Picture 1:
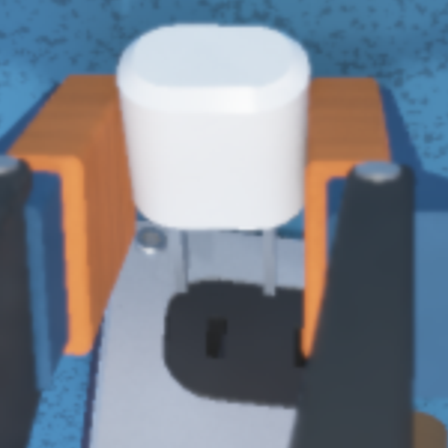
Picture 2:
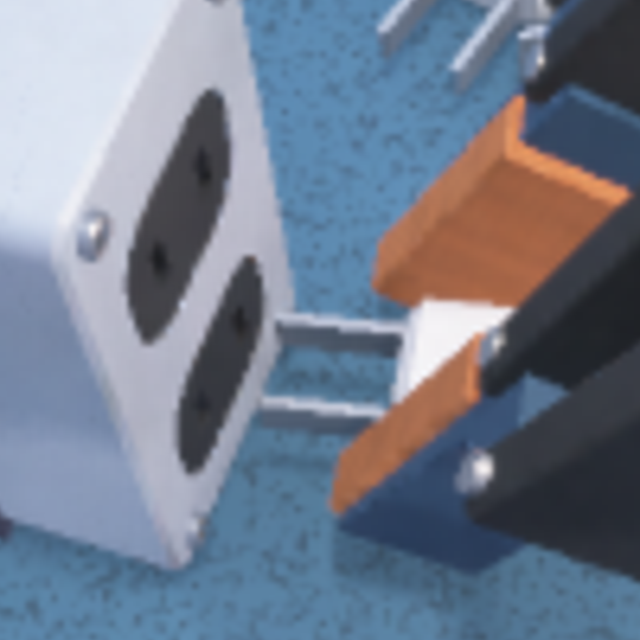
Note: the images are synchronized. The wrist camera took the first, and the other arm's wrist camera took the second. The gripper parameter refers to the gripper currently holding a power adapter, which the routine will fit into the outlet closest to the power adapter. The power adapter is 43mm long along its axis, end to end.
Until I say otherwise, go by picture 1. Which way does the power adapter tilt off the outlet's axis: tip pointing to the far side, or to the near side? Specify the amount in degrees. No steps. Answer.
far side, 2°
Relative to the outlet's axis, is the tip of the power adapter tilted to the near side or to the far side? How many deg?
far side, 2°
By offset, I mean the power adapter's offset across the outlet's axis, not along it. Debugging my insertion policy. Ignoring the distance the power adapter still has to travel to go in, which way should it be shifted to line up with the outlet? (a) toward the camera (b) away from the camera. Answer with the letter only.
a
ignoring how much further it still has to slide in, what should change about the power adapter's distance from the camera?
make it closer
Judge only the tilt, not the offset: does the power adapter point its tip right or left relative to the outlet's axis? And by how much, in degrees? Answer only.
right, 10°
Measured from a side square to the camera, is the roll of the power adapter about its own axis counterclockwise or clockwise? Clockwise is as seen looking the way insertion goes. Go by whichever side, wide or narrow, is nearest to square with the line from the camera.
clockwise
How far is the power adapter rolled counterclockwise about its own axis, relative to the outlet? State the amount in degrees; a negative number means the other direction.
-1
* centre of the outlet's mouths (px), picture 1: (260, 341)
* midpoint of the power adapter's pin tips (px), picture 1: (226, 278)
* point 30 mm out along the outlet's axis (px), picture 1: (298, 201)
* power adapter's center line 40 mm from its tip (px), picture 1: (213, 74)
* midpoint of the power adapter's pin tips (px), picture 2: (267, 369)
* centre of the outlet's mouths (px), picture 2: (222, 367)
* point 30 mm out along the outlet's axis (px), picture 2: (445, 433)
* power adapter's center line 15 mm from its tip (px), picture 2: (379, 381)
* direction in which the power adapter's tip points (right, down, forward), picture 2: [-0.99, -0.11, 0.09]
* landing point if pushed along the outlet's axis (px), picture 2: (245, 362)
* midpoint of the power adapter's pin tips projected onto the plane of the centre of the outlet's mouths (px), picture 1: (223, 291)
